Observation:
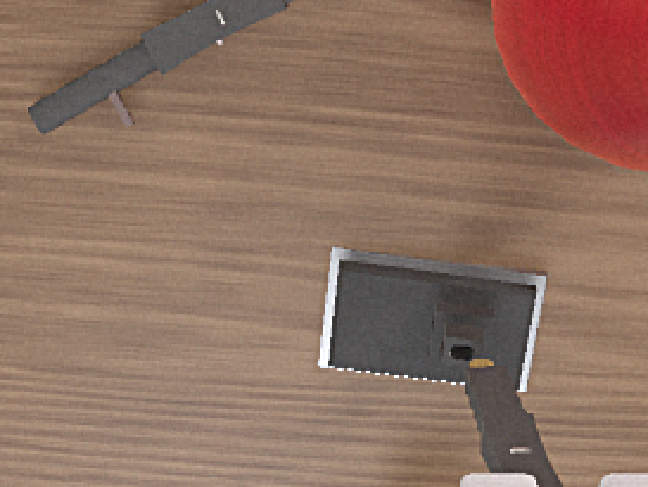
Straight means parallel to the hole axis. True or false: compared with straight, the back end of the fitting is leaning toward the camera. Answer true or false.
false

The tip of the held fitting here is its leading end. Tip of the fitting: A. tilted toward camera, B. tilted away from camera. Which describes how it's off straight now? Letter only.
A

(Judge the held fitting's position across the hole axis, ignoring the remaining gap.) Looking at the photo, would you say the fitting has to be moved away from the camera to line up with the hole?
No

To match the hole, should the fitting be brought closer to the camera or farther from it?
Closer

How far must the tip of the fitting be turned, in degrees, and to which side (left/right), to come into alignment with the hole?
7 degrees, right

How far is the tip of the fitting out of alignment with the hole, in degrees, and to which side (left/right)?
7 degrees, left

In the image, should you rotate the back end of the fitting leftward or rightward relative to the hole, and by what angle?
Leftward, 7°

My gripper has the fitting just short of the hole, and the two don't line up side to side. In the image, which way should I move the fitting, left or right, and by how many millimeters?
Left, 3.0 mm

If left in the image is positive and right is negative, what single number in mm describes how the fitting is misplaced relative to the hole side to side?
-3.0 mm
